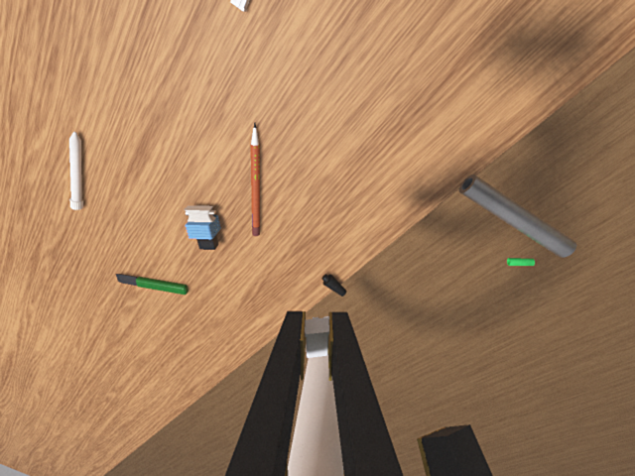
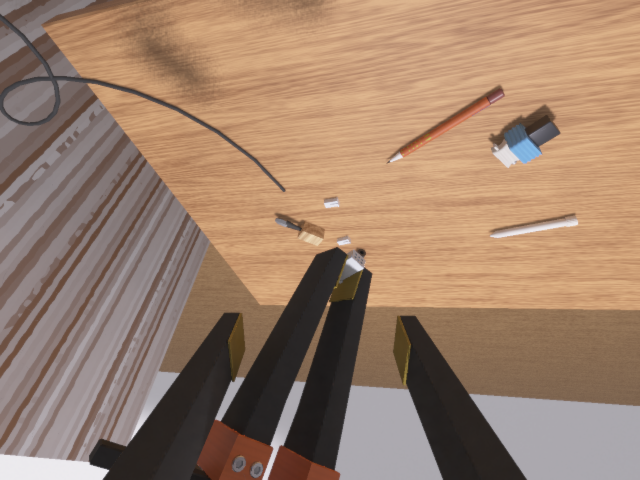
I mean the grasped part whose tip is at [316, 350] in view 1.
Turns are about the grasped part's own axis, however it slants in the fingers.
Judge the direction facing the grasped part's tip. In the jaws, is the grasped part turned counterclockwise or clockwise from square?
Clockwise

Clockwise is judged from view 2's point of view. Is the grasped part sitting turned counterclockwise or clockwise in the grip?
Clockwise

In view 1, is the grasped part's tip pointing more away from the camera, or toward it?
Away
